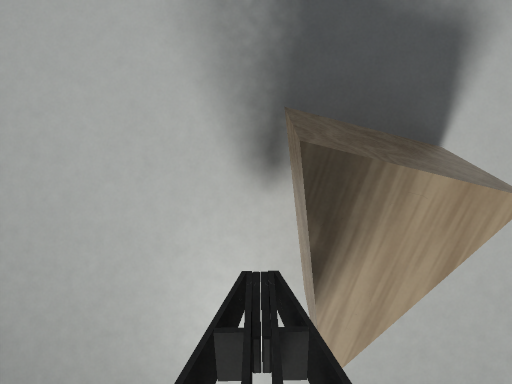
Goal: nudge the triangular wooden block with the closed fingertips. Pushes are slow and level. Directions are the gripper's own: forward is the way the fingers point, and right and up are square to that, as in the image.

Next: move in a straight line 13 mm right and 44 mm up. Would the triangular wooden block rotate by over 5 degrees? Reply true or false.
true

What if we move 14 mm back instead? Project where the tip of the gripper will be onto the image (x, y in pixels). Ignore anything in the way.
(261, 321)

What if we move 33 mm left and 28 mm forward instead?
(168, 240)
